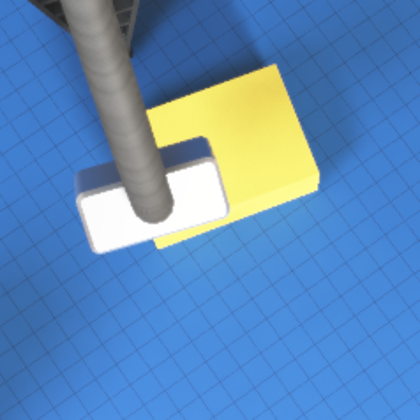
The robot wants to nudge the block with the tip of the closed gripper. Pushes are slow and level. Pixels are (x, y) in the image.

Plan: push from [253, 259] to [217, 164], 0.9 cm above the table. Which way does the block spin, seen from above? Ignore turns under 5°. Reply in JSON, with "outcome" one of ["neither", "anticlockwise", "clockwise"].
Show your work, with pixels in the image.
In the image, it goes mostly up.
The center of mass is at [216, 157].
The push's line passes through the center of mass.
Pushing up, through the center of mass, slides it with almost no turn.
Answer: {"outcome": "neither"}
